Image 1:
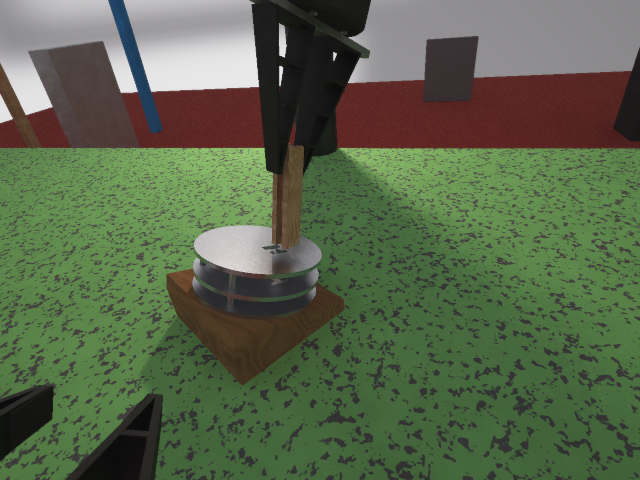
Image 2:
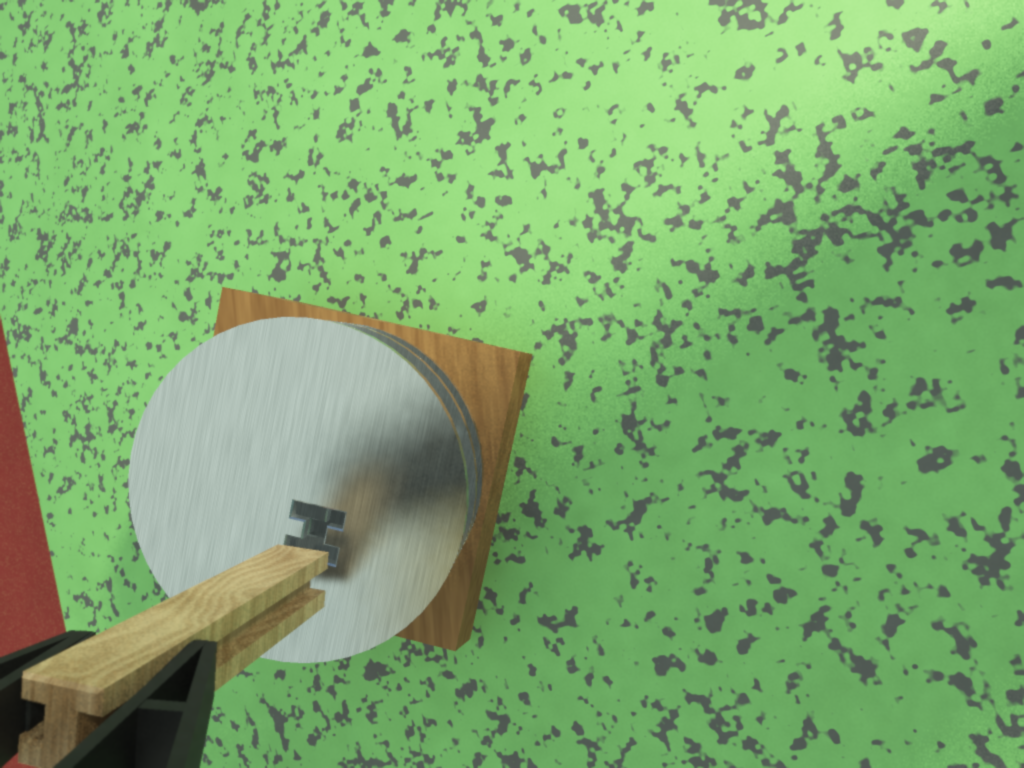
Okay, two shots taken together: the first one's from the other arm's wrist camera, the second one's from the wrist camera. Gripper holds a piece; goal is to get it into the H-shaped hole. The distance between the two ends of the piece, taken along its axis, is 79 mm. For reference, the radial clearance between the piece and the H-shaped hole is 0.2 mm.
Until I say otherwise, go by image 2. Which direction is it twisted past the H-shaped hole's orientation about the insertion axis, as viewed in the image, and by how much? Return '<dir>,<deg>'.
counterclockwise,7
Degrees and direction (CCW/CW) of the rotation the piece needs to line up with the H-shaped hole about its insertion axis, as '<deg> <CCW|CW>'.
7 CW
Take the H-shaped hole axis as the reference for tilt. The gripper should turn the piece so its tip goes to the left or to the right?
So the tip goes to the left.
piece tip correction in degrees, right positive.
-6
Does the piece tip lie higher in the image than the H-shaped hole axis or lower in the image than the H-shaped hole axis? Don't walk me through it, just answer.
Lower
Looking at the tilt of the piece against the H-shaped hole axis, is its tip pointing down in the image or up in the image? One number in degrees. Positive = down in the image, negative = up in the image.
1
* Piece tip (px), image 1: (285, 244)
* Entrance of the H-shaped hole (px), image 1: (275, 249)
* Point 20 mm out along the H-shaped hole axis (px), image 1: (278, 226)
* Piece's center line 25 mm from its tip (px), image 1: (286, 215)
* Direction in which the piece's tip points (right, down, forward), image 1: [-0.07, 0.91, 0.41]
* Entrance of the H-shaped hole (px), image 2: (314, 532)
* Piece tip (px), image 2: (302, 574)
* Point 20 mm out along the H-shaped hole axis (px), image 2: (284, 554)
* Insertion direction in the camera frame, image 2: [0.08, -0.05, 0.99]
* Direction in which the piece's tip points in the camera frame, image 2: [0.19, -0.03, 0.98]
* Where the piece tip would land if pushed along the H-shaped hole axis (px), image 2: (313, 565)
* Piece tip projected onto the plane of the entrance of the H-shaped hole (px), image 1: (284, 253)
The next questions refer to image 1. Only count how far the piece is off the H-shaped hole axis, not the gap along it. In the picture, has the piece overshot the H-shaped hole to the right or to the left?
It has overshot to the right.
